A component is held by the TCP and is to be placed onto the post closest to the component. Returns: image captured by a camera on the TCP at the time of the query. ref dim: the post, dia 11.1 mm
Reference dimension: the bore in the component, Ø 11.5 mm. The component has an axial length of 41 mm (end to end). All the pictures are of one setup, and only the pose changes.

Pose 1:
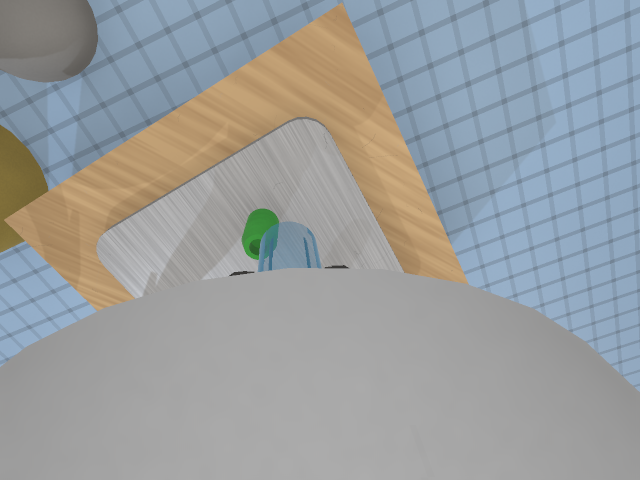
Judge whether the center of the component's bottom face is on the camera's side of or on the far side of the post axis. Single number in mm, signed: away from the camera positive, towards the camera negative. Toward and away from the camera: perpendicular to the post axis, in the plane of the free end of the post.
-1.7
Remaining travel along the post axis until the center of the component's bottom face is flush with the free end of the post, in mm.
0.8 mm

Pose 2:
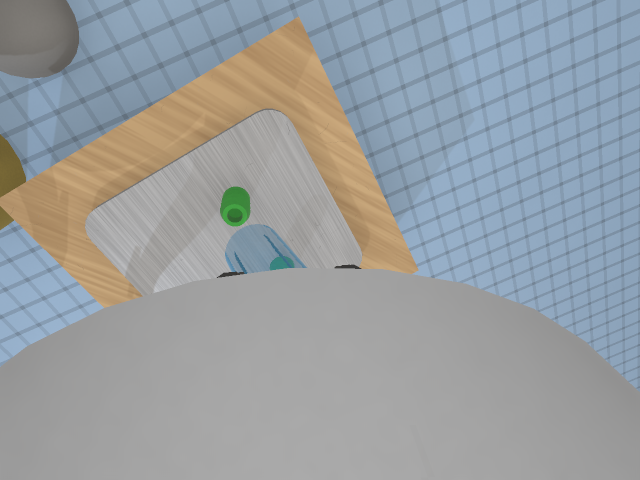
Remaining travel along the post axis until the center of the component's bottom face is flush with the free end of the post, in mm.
29.0 mm

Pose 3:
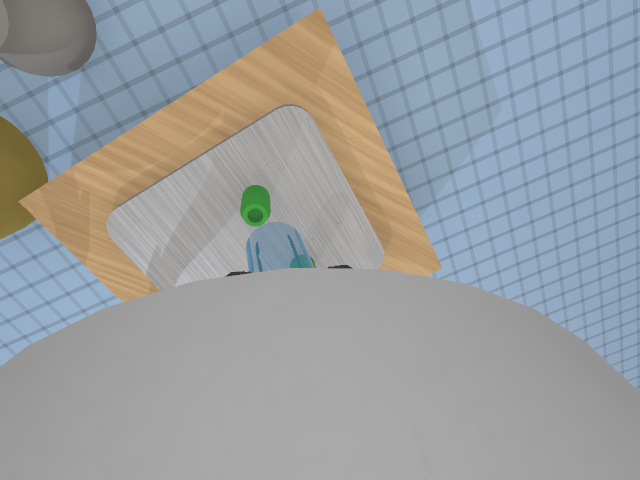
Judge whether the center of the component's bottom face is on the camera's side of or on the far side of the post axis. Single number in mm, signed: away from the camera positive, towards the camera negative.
0.3
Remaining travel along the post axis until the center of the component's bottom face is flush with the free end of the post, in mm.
24.4 mm
